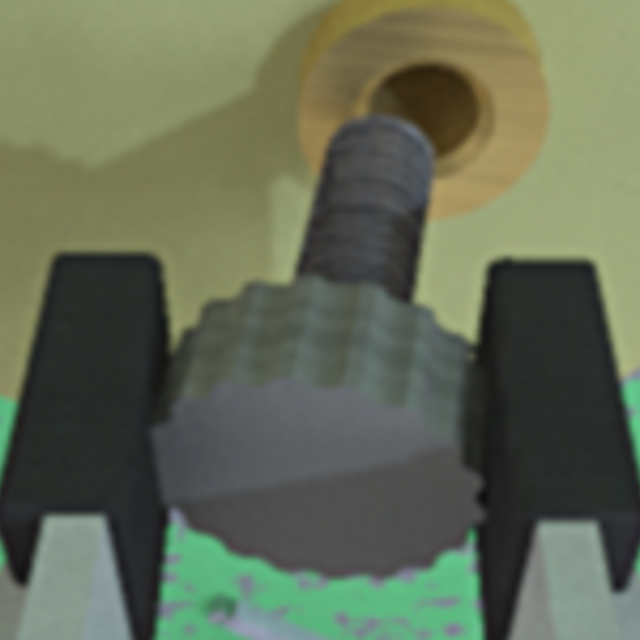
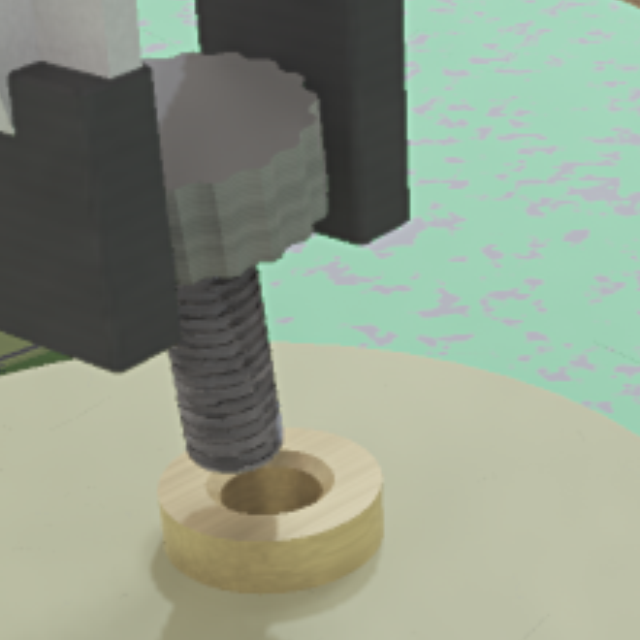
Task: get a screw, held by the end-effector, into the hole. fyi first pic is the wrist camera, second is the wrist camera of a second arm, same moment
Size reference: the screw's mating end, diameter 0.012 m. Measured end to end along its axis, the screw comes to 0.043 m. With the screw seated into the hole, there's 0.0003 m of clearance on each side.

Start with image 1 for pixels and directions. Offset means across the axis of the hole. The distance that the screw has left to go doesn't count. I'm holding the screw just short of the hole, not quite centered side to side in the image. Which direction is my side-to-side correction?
Rightward.
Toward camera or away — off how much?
1.0 mm toward the camera.
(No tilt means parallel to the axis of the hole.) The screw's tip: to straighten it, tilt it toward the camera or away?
Away, by 3°.
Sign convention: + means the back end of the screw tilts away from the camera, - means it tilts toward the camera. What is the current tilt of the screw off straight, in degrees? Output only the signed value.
+3
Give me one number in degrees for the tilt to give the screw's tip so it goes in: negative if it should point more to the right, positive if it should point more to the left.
+9°
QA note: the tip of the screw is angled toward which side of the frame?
Right
